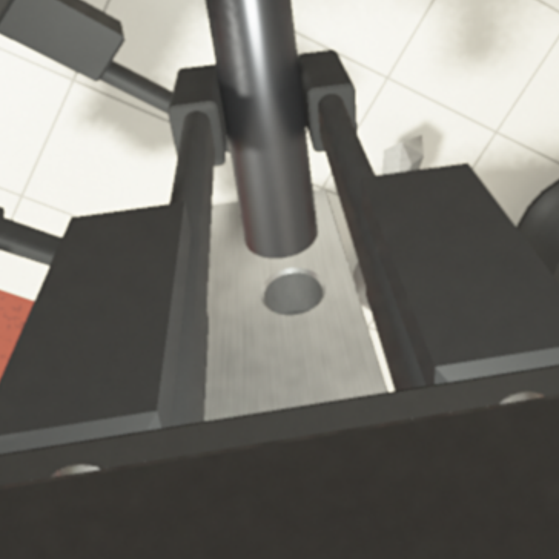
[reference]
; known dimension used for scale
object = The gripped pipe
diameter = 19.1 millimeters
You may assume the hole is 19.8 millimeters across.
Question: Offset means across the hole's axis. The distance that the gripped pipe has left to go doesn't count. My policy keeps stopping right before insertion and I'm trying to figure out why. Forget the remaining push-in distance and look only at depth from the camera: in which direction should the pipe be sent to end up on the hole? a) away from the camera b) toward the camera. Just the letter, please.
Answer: a

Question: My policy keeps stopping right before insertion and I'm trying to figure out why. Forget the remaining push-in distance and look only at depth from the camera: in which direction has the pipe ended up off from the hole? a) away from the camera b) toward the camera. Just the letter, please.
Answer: b
